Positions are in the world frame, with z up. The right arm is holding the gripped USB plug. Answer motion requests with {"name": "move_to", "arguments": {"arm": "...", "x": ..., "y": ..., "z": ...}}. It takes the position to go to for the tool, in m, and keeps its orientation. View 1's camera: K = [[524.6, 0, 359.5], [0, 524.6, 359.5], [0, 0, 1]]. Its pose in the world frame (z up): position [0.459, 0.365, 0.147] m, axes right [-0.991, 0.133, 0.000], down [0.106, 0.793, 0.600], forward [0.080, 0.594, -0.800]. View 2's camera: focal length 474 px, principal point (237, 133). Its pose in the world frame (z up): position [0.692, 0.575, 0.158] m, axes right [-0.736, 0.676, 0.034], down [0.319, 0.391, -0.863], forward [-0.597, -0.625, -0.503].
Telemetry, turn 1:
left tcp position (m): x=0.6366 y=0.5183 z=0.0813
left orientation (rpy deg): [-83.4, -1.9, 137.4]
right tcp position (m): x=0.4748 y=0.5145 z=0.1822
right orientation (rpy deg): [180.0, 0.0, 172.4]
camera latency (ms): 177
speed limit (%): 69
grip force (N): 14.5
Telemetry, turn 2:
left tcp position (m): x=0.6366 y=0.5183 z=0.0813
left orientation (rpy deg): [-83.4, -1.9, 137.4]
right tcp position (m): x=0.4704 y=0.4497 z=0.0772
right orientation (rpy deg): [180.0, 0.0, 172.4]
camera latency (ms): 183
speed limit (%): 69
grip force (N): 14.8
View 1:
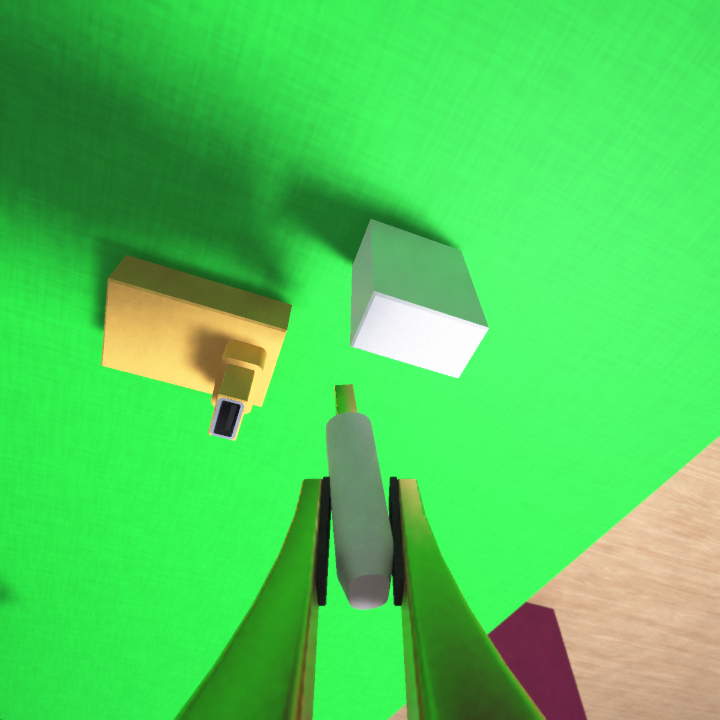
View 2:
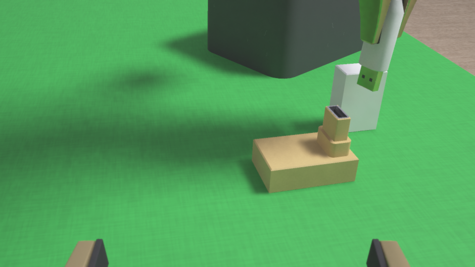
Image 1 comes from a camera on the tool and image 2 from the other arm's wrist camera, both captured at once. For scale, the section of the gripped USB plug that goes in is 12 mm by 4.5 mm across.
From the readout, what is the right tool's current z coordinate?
0.0772
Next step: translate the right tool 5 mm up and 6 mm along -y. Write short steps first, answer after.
Now at x=0.4704 y=0.4497 z=0.0772
Move by x=0.0000 y=-0.0060 z=0.0050
x: 0.4704 + 0.0000 = 0.4704
y: 0.4497 - 0.0060 = 0.4437
z: 0.0772 + 0.0050 = 0.0822
Final answer: {"name": "move_to", "arguments": {"arm": "right", "x": 0.4704, "y": 0.4437, "z": 0.0822}}
